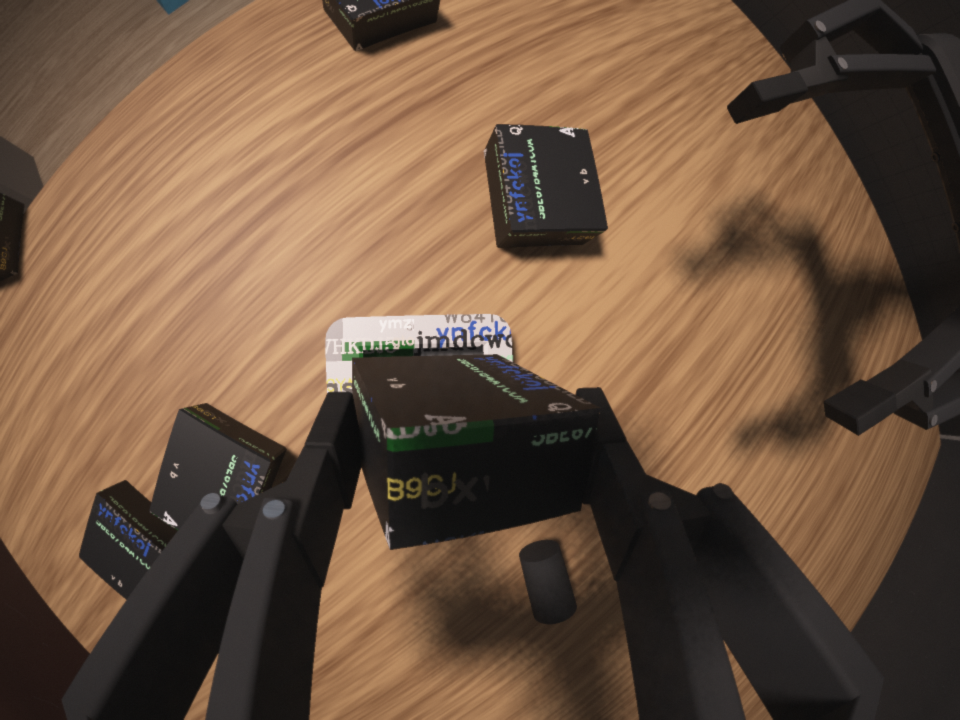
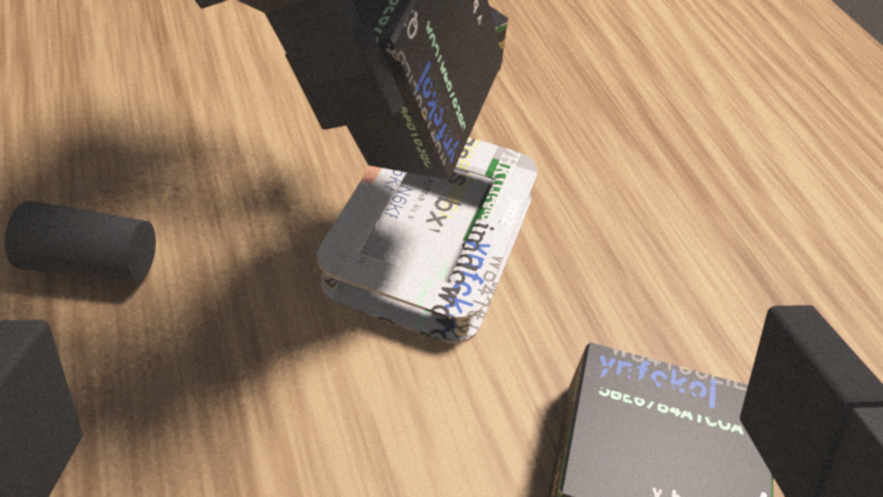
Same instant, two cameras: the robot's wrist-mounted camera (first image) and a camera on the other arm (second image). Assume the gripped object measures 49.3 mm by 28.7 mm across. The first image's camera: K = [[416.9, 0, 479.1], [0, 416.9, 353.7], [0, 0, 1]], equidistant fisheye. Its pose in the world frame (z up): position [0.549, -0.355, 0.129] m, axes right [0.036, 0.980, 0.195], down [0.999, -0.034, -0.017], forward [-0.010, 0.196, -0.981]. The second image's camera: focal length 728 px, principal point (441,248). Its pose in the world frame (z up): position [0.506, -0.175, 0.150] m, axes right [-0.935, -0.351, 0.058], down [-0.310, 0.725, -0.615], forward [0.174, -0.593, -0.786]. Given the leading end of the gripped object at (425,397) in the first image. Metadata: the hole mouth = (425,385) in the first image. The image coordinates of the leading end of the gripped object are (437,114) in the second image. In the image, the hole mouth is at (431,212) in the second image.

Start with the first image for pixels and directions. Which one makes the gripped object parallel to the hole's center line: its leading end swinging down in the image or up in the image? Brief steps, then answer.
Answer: Leading end at (425,397)
50 mm back along its center line: (488,466)
If it were straight, that would be at (441,417)
The difference has a component of 53.2 px down in the image
At about 4.41 px/mm, that's 53.2 / 4.41 = 12.1 mm
Its rear end leans asin(12.1 / 50) = 14° that way, so its leading end points up in the image
Final answer: Down
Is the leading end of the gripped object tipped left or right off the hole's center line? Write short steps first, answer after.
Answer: Leading end at (425,397)
50 mm back along its center line: (488,466)
If it were straight, that would be at (441,417)
The difference has a component of 48.7 px right
At about 4.47 px/mm, that's 48.7 / 4.47 = 10.9 mm
Its rear end leans asin(10.9 / 50) = 13° that way, so its leading end points left
Final answer: Left
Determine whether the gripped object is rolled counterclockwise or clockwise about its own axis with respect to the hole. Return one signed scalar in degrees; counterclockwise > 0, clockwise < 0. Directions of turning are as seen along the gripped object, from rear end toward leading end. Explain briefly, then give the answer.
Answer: Across its leading end, its midline runs from (355,400) to (490,393)
Matched to the hole, that would run from (355,403) to (490,390)
So it's rolled about 2° clockwise
Final answer: -2
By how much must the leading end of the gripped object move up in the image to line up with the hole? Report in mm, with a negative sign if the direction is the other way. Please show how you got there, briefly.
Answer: Leading end at (425,397), hole at (425,385)
Gap along the axis ≈ 45.1 mm
Pushed straight in, it lands at (418,388)
Its miss has a component of 2.6 px down in the image
Scale that way ≈ 2.27 px/mm
Offset = 2.6 / 2.27 = 1.1 mm
Final answer: 1.1
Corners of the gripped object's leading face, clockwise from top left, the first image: (354,359), (493,356), (487,427), (356,439)
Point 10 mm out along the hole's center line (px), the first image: (426,387)
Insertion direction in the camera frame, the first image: [-0.20, 0.02, 0.98]
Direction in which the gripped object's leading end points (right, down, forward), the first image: [-0.40, -0.23, 0.89]
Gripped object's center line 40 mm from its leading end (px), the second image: (401,19)
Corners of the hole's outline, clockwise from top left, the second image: (416,152), (496,176), (448,281), (359,251)
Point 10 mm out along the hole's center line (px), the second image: (432,194)
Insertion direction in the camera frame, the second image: [-0.06, 0.61, 0.79]
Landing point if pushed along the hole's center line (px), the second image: (431,206)
